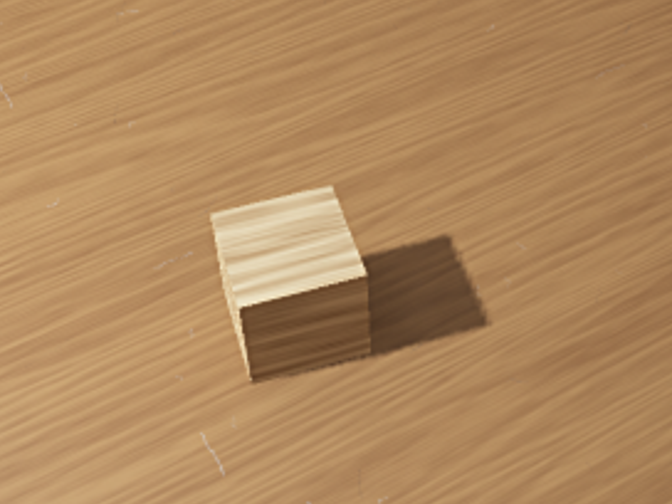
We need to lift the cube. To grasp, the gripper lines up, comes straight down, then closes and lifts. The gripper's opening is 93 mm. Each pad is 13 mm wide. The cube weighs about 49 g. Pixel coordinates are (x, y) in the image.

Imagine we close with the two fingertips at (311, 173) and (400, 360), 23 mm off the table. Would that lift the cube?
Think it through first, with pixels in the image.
Way in: clear.
The fingers overlap it by 20 mm from their tips.
Width at the pads: 43 mm
Once gripped, the pads press on it head-on.
Weight: about 49 g
Center of mass: (291, 284), 21 mm horizontally from the middle of where it's gripped
The pads can hold that.
Answer: Yes.
